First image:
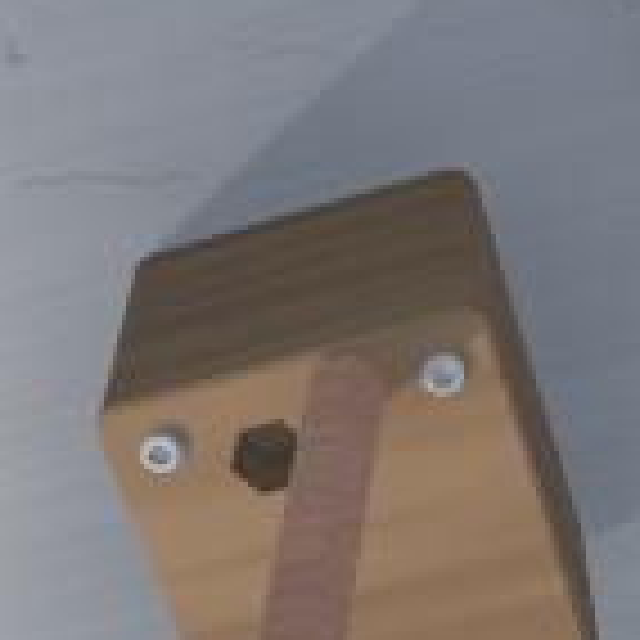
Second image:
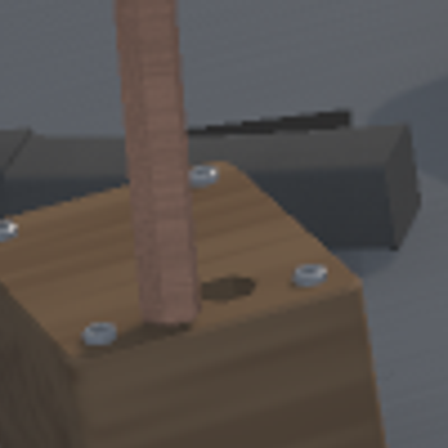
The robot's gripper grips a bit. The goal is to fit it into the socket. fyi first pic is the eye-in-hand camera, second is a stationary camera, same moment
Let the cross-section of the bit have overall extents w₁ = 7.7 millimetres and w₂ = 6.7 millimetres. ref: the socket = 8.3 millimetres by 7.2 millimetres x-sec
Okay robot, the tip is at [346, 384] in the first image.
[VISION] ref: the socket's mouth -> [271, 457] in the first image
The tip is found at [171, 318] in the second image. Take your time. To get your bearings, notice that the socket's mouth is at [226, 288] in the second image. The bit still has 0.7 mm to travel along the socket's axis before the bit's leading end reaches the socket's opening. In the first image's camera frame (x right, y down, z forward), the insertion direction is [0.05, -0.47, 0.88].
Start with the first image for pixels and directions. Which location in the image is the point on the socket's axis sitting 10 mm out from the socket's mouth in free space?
[266, 508]

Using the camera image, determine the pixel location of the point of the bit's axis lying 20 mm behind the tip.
[323, 516]

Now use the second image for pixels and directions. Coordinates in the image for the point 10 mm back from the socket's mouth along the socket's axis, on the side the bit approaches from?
[213, 214]

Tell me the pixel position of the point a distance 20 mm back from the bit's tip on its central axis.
[157, 156]

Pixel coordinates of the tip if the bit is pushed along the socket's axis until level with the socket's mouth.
[172, 323]

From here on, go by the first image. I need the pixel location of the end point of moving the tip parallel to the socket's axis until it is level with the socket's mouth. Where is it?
[346, 380]

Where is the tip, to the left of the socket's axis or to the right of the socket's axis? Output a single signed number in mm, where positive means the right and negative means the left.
7

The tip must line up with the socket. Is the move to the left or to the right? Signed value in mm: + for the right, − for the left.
-7

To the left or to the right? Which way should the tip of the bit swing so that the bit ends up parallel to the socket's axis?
left

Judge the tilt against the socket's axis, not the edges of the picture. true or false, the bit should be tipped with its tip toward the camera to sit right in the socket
false

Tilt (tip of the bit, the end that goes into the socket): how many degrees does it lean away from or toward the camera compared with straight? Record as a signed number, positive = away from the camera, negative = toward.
-9°

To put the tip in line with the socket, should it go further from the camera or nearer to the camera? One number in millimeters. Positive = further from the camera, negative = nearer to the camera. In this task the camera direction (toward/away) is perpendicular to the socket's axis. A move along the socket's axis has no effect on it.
9

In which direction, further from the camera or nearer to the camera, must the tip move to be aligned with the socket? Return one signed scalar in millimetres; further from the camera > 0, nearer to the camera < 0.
9

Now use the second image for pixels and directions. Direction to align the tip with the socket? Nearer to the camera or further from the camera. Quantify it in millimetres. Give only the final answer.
8 mm further

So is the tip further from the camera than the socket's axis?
no
